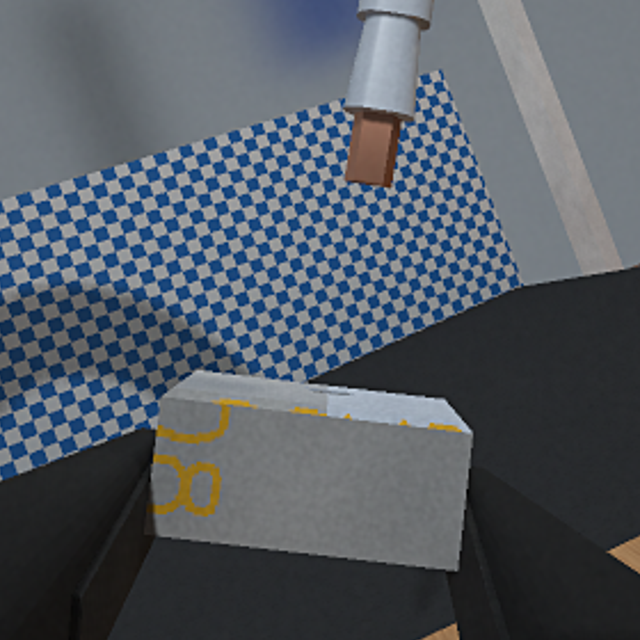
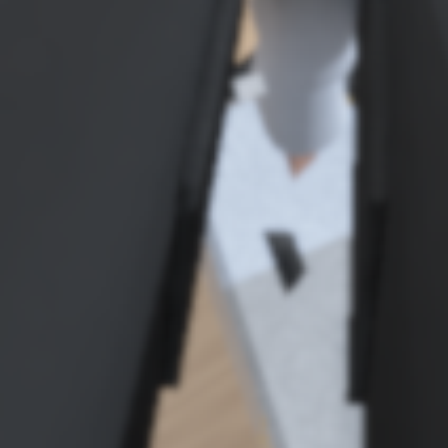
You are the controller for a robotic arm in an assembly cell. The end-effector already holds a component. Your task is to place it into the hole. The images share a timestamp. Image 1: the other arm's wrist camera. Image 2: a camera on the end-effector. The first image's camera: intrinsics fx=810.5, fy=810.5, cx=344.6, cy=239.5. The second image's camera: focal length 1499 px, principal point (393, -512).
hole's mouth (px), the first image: (330, 392)
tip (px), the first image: (367, 183)
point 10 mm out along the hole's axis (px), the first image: (339, 311)
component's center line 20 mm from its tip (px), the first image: (392, 27)
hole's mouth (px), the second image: (286, 257)
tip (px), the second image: (295, 141)
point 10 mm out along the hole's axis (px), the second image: (290, 224)
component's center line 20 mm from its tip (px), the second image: (301, 34)
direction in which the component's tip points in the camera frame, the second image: [-0.07, 0.70, 0.71]
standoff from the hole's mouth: 26 mm
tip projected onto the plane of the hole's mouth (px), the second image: (284, 239)
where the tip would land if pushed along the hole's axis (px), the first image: (342, 394)
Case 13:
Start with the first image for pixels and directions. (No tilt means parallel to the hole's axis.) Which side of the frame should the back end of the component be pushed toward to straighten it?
Left
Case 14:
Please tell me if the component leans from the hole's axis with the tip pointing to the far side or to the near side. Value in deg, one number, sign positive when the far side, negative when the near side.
-0.1
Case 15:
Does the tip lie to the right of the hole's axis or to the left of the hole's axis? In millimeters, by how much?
right, 2 mm
